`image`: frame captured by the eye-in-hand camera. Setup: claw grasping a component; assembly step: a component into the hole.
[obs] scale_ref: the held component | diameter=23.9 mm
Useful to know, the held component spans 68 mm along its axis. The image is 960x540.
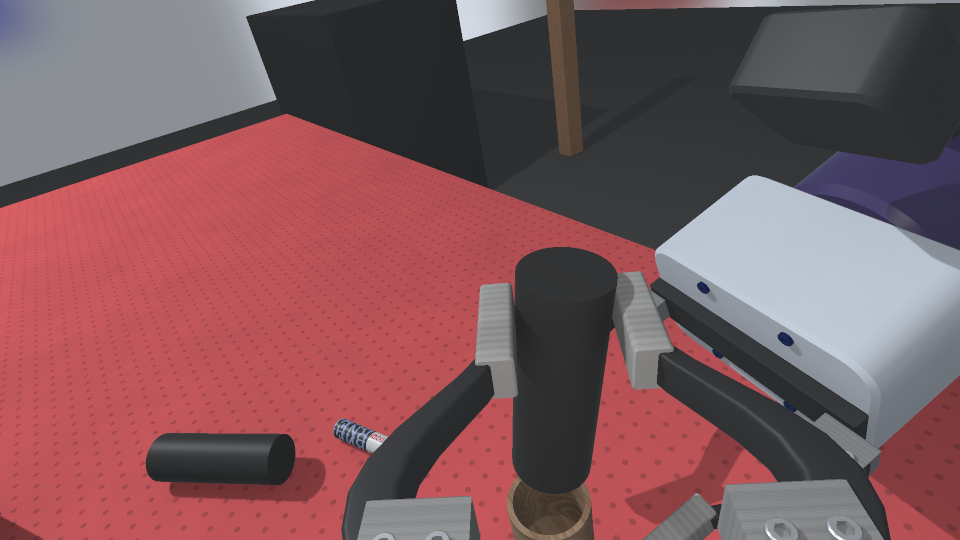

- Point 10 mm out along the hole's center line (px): (545, 482)
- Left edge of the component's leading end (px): (512, 460)
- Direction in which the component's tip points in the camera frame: [0.02, 0.84, 0.54]
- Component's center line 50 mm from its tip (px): (561, 331)
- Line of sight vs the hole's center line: 33 degrees
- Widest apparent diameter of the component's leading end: 79 px
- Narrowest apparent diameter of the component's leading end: 65 px
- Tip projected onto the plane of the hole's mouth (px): (558, 509)
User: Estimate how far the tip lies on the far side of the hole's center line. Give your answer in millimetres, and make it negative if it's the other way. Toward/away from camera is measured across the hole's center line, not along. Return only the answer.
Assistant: -4
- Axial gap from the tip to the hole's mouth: 26 mm
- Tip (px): (551, 459)
